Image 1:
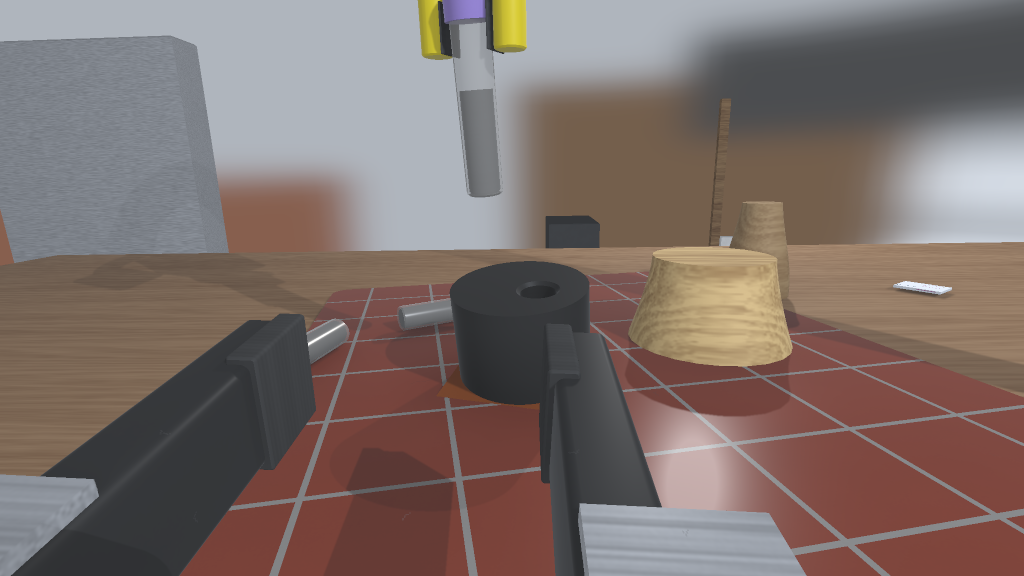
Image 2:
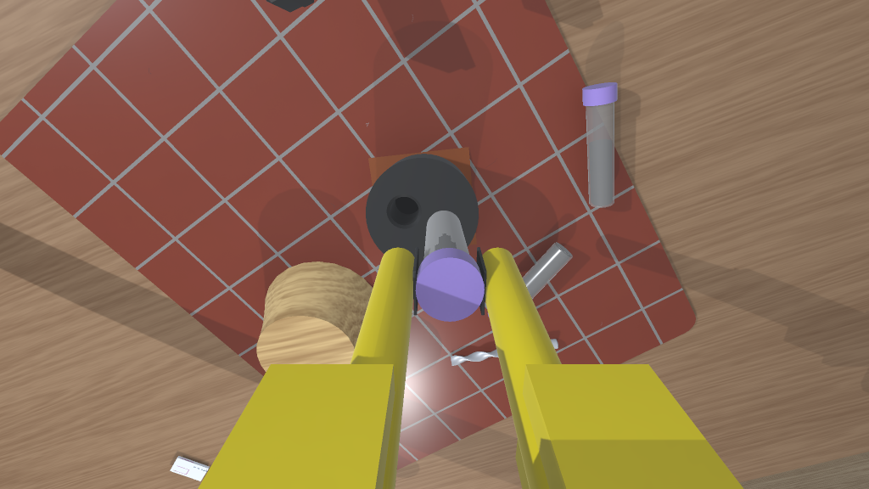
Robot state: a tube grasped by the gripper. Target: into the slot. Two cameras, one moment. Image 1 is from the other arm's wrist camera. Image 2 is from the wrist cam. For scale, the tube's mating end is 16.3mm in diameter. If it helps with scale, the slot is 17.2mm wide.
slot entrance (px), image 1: [538, 289]
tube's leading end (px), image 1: [485, 193]
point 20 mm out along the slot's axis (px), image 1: [535, 248]
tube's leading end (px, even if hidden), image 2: [443, 226]
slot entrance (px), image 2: [404, 211]
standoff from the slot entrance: 44.9 mm
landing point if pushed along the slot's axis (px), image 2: [442, 209]
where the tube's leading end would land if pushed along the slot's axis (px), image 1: [493, 286]
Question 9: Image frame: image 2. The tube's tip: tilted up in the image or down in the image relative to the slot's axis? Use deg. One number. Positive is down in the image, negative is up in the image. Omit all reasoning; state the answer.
0
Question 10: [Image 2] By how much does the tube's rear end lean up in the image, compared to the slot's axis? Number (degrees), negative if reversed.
0
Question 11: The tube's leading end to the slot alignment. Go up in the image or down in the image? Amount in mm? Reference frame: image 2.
1.5 mm down
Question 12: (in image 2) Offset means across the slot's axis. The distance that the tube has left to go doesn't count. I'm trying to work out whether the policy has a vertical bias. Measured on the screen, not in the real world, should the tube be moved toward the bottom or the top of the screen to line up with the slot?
Bottom
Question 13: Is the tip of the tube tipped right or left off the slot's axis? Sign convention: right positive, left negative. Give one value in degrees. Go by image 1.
0
